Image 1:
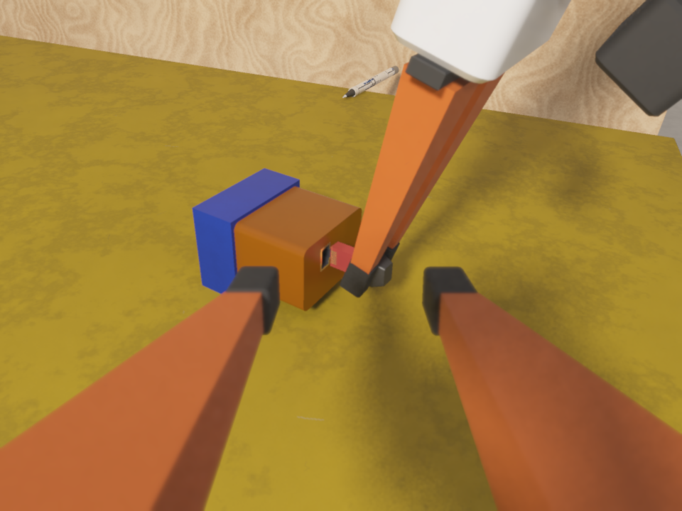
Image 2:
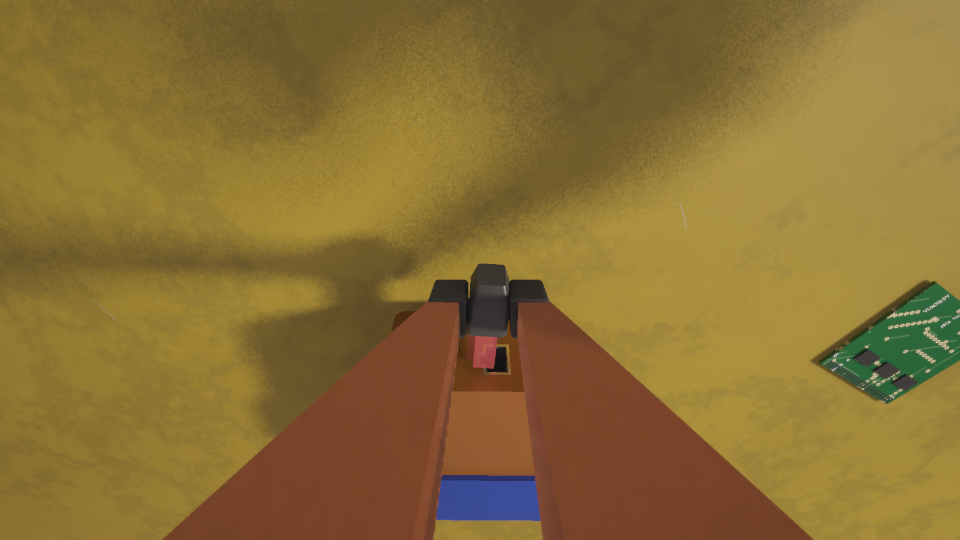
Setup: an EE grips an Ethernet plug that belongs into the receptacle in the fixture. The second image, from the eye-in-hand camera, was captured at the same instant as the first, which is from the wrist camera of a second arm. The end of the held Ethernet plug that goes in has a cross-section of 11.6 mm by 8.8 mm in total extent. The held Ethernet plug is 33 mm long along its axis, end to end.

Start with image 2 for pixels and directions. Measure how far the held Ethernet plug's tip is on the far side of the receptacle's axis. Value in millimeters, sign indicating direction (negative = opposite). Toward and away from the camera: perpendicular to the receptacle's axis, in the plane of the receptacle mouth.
-0.9
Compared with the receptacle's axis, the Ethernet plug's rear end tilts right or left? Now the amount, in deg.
3.0° right
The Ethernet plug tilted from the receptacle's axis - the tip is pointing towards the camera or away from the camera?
away
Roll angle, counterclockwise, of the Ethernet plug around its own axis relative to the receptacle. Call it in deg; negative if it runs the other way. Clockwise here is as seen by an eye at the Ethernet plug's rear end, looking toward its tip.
-1.0
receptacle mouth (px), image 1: (325, 257)
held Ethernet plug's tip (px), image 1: (333, 253)
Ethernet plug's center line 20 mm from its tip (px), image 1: (366, 266)
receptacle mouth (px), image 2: (496, 359)
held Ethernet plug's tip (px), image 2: (483, 355)
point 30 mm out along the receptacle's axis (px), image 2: (500, 285)
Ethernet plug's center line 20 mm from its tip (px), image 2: (488, 308)
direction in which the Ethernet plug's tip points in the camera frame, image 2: [-0.07, 0.81, 0.58]
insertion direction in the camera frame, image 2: [-0.01, 0.83, 0.55]
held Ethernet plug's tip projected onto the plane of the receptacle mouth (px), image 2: (483, 360)
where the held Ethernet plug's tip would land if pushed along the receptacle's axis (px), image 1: (329, 252)
